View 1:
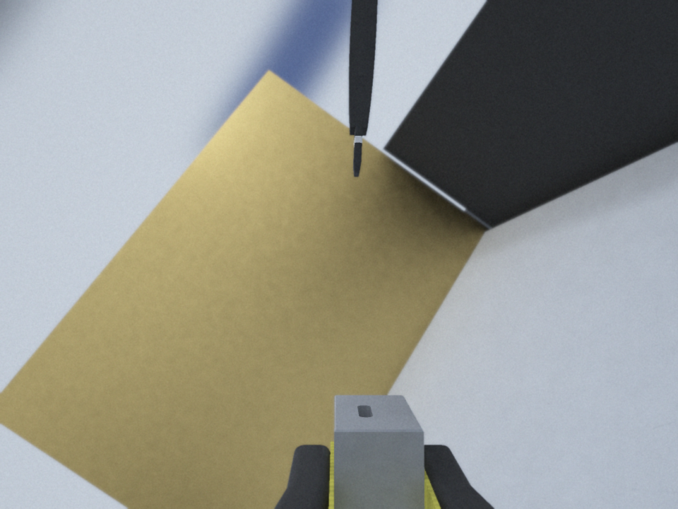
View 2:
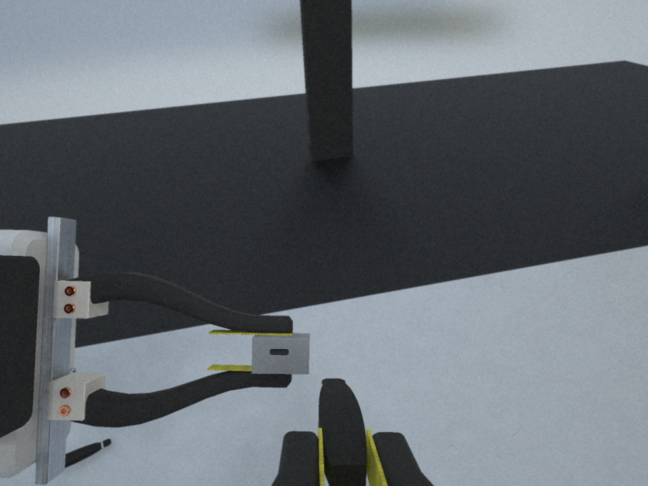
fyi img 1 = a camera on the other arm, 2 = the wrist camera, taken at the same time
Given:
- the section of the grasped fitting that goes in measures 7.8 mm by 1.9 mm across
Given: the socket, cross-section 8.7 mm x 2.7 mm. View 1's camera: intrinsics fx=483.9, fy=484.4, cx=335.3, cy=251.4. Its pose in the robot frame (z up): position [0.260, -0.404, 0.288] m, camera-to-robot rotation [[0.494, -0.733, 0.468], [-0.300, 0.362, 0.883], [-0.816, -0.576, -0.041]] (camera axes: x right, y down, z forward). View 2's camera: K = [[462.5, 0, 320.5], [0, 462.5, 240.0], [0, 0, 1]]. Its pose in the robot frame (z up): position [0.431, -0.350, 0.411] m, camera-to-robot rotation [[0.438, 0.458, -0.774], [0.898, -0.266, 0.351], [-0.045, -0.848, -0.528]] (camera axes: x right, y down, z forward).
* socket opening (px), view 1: (364, 411)
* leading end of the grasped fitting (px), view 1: (356, 175)
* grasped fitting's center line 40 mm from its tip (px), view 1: (363, 21)
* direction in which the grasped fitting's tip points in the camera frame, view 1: [-0.04, 1.00, -0.05]
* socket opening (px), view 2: (279, 352)
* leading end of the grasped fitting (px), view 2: (333, 380)
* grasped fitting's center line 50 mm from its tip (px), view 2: (342, 444)
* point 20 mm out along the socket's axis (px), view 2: (275, 361)
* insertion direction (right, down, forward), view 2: [-0.02, 0.06, 1.00]
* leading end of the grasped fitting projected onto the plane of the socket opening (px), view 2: (327, 351)
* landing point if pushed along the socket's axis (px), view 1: (357, 386)
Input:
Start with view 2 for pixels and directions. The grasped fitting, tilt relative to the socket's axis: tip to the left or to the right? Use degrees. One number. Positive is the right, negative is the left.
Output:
0
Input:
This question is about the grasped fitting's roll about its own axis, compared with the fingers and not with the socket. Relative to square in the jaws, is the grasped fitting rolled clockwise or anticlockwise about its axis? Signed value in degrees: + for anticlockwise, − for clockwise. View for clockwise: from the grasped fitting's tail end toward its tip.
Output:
0
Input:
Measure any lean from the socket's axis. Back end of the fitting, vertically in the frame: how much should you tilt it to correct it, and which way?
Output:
3°, up
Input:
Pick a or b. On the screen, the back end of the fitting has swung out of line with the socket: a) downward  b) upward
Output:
a
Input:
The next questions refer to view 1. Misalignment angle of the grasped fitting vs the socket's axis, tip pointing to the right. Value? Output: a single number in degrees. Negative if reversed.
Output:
-3
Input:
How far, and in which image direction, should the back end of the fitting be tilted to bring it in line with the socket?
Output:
3° to the left
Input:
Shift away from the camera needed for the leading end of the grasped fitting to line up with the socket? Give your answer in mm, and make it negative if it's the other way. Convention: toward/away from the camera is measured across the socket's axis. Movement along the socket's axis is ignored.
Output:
-21.7
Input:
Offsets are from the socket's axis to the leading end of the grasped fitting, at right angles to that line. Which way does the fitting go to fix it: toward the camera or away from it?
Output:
Toward the camera, 21.7 mm.
